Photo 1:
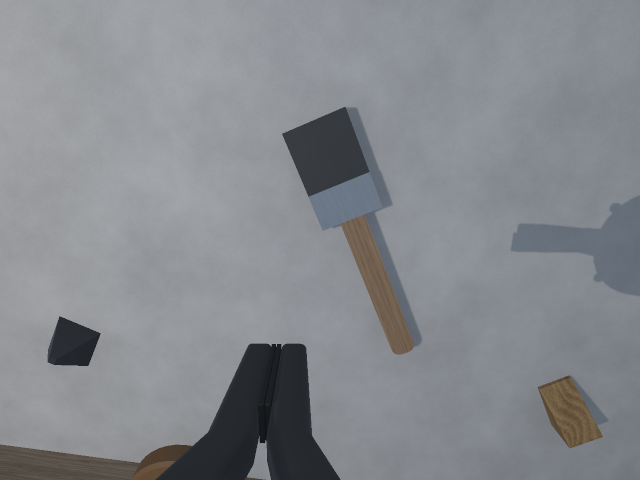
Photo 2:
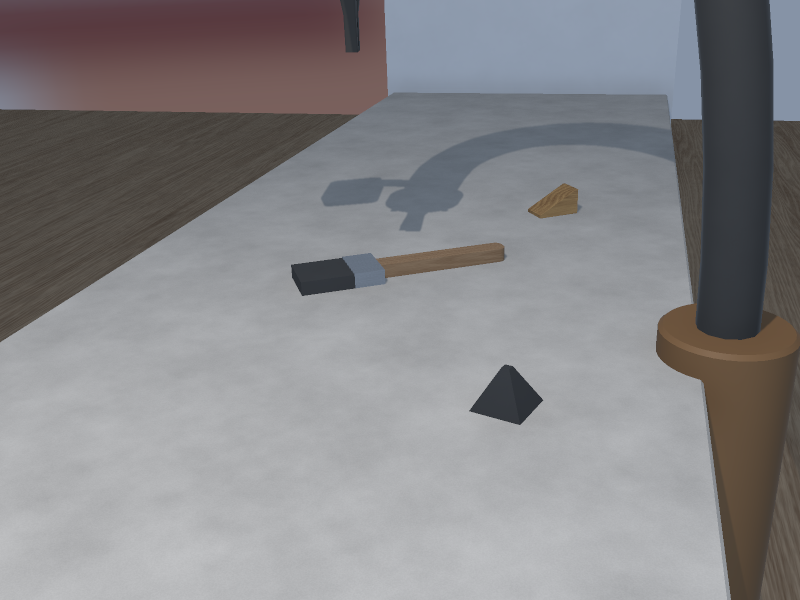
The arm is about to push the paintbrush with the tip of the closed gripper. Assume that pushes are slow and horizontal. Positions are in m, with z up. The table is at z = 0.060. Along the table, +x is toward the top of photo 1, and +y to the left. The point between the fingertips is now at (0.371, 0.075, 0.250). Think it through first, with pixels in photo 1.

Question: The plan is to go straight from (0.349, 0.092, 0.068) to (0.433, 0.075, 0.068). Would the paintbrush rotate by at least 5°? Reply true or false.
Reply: Center of mass: (353, 221)
Path: (283, 238) to (306, 115)
Looking along the push, its line passes 0.047 m left of the center of mass.
Pushing on the left turns it clockwise.
Answer: true
